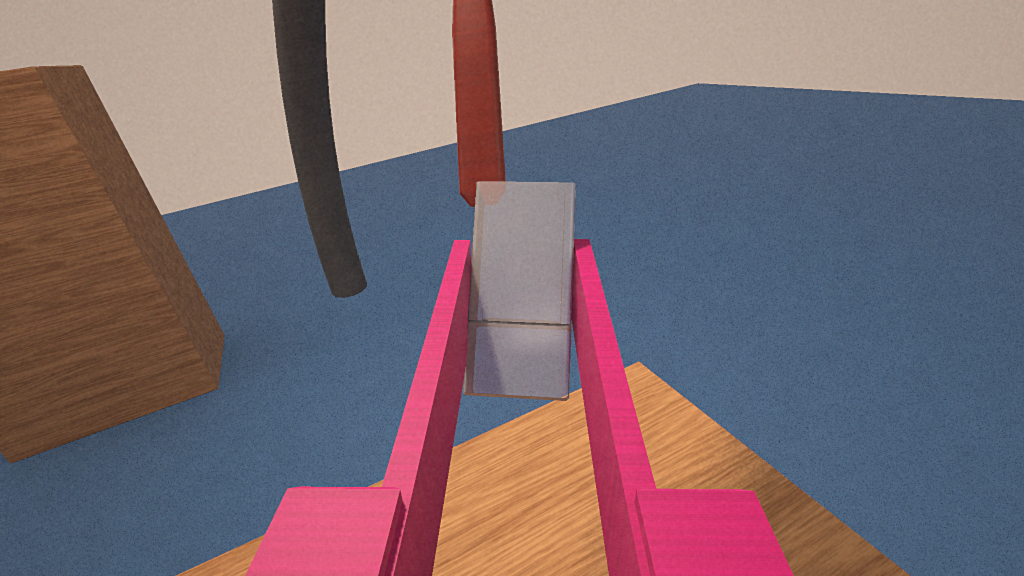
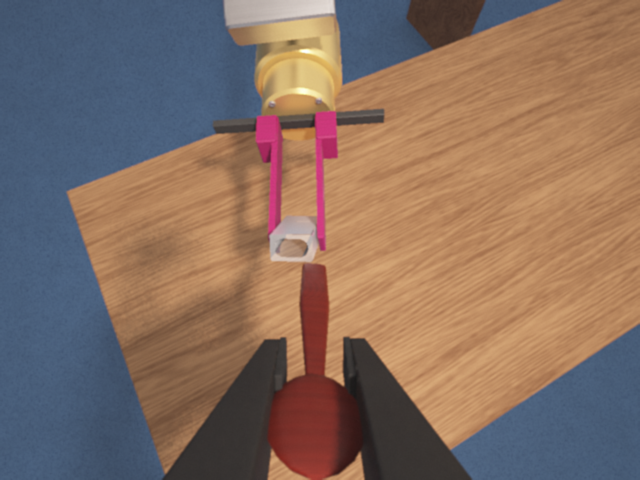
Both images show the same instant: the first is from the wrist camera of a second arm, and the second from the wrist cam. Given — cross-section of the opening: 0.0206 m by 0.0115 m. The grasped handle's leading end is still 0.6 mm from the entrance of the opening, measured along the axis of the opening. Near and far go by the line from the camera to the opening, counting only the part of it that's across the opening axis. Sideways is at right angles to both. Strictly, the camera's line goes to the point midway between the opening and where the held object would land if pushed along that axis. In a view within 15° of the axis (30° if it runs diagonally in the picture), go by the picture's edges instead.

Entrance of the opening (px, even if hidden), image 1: (527, 193)
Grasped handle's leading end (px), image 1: (483, 204)
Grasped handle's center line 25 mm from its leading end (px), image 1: (479, 126)
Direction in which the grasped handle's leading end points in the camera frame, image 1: [0.06, 0.98, -0.17]
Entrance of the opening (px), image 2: (291, 248)
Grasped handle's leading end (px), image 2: (314, 265)
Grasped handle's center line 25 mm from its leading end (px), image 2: (314, 280)
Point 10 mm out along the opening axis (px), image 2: (288, 253)
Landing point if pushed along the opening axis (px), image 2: (314, 265)
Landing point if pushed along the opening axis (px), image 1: (483, 206)
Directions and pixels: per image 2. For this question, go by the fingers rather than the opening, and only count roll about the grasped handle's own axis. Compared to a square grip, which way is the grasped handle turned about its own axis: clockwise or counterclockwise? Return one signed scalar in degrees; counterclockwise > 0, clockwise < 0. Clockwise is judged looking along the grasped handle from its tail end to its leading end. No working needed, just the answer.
-5.5
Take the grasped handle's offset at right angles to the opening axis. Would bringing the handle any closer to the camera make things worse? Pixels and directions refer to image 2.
No
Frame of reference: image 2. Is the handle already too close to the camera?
No
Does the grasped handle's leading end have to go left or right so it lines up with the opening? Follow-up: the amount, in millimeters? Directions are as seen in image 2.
16.9 mm left
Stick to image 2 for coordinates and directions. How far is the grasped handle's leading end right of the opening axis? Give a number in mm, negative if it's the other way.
16.9
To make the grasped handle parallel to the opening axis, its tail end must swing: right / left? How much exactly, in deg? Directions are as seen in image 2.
5.7 deg left
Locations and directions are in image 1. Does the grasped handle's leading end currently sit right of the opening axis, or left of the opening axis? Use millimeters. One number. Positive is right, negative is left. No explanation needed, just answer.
-12.3
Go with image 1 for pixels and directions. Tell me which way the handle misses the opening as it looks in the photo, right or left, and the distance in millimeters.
Left, 12.3 millimeters
